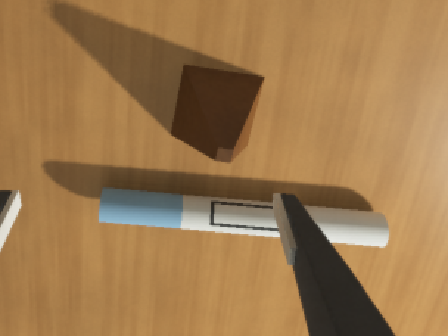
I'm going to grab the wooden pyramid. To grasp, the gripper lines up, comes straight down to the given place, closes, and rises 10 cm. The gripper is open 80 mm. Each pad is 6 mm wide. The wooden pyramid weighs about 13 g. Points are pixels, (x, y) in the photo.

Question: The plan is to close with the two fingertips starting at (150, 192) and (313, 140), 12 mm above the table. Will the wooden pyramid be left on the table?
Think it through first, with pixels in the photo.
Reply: Way in: clear.
Between the pads: nothing. They close 4 mm to the side of it.
Answer: Yes
